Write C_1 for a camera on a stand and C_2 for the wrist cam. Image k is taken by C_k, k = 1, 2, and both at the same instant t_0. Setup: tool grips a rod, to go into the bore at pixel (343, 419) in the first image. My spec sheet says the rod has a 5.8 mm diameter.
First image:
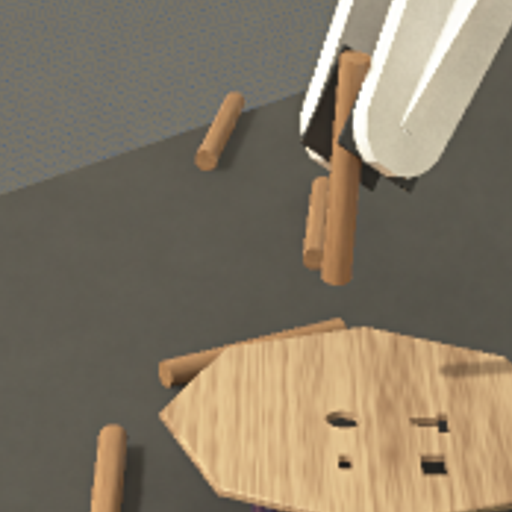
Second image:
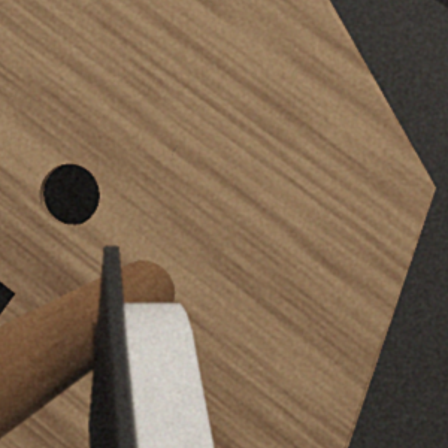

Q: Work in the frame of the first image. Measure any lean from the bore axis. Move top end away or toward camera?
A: away

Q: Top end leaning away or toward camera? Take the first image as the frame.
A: toward

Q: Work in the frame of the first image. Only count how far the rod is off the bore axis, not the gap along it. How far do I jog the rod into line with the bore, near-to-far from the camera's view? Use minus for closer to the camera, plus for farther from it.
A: -15 mm

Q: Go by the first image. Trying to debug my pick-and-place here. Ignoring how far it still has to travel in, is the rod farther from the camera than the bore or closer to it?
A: Farther

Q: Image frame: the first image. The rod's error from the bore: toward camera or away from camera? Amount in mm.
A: Away from camera, 15 mm.

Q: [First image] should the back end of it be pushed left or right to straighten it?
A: left

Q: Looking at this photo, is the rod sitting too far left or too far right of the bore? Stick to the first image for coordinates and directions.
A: It's sitting too far left.

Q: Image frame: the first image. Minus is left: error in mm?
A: -3 mm
